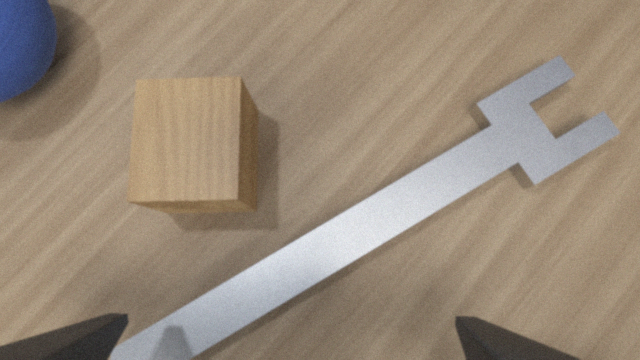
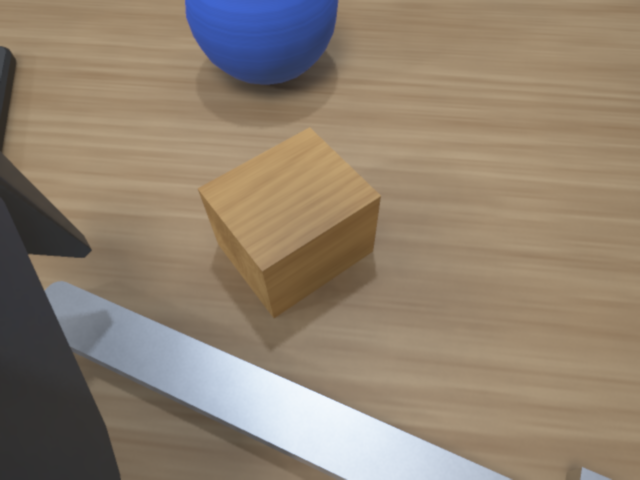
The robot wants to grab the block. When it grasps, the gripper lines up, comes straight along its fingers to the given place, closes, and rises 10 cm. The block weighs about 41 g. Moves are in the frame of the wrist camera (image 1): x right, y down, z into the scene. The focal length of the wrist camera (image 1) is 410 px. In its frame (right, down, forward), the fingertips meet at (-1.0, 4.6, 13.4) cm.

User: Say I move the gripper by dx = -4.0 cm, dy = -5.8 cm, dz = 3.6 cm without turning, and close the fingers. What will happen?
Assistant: It's held firmly, and lifts cleanly.
